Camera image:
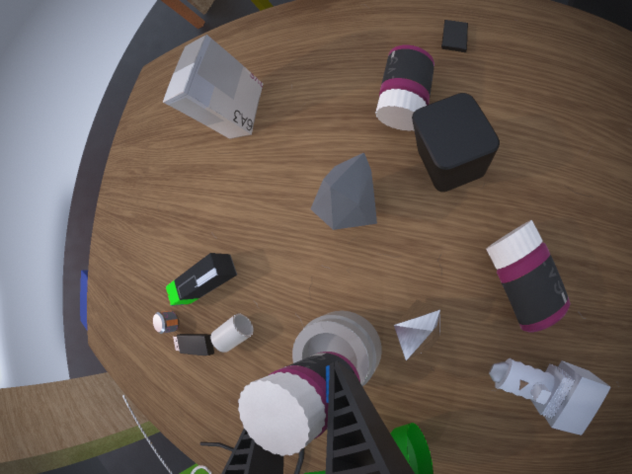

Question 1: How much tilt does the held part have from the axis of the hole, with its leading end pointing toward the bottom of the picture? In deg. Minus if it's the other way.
5
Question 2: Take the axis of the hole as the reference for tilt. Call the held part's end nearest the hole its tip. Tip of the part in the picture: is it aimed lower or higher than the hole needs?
lower
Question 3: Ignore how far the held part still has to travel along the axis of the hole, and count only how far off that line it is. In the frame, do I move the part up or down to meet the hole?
up
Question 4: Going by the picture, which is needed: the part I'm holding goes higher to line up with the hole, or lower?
higher
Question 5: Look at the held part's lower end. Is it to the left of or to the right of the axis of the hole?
right
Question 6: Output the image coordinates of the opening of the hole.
(328, 360)
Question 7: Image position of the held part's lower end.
(331, 380)
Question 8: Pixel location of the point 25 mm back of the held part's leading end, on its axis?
(306, 397)
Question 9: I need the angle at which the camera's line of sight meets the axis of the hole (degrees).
29
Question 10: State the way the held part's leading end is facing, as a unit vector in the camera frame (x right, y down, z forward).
[0.44, 0.17, 0.88]
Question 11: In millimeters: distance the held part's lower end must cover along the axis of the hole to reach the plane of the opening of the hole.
16 mm
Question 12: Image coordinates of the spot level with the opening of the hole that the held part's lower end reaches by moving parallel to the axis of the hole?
(342, 369)
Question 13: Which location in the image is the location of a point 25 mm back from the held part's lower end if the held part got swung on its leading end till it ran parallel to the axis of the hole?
(309, 401)
